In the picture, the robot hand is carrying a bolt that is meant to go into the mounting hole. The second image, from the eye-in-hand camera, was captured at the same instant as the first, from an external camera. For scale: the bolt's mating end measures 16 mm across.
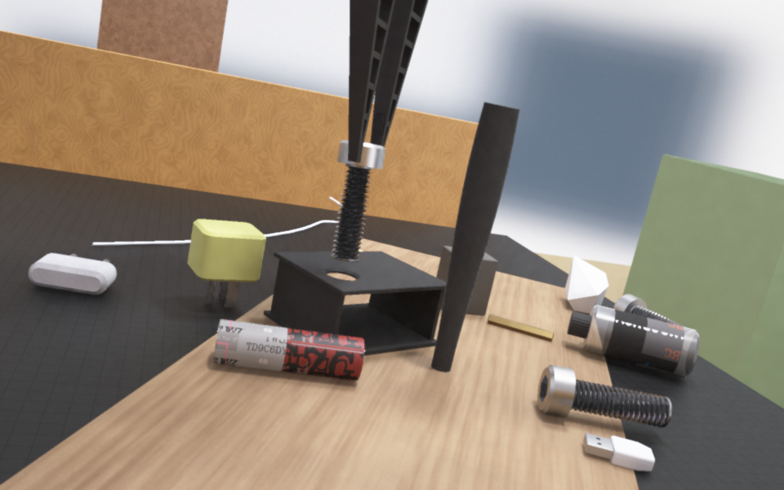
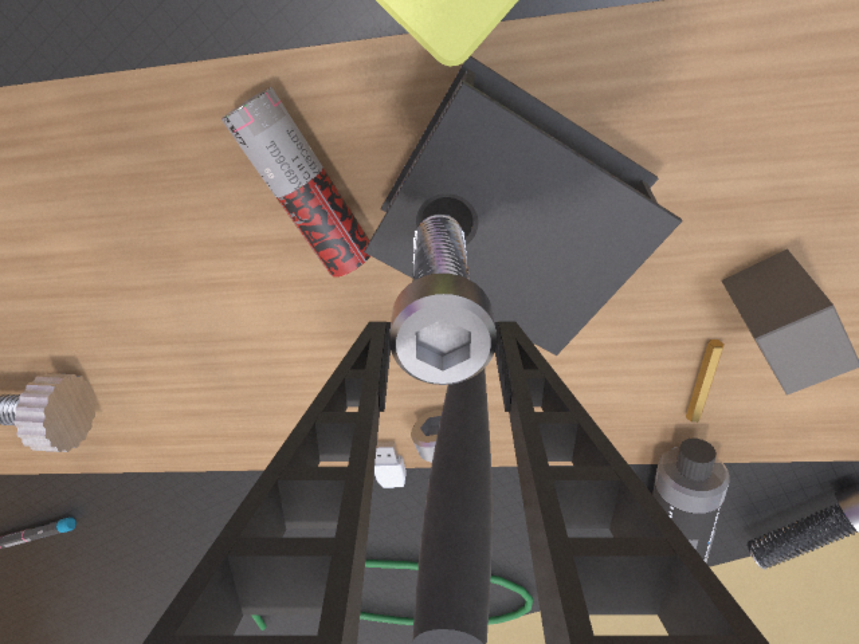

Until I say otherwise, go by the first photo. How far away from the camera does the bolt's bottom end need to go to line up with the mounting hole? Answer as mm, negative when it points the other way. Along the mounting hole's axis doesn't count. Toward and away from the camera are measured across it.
1.9
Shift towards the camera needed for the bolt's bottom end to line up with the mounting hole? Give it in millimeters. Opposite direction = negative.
-1.9
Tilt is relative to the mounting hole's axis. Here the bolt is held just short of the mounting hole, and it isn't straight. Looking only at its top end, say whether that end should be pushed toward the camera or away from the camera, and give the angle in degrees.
Toward the camera, 6.7°
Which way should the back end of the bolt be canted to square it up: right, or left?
It should be canted right.
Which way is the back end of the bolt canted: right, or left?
It's canted left.
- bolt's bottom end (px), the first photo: (345, 258)
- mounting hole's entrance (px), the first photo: (342, 274)
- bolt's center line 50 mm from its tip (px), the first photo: (359, 167)
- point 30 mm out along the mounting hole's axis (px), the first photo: (352, 221)
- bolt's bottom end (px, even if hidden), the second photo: (439, 236)
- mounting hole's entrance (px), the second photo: (447, 222)
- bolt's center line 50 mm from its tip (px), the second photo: (442, 316)
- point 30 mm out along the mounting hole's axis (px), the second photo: (439, 268)
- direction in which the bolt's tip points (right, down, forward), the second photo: [0.00, -0.51, 0.86]
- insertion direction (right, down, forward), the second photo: [0.10, -0.57, 0.81]
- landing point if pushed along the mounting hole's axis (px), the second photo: (441, 224)
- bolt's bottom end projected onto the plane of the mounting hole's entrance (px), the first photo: (341, 274)
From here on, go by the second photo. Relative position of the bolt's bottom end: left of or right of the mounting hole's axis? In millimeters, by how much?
left, 1.7 mm
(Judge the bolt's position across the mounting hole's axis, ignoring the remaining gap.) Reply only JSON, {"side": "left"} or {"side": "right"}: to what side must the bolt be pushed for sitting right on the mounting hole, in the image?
{"side": "right"}
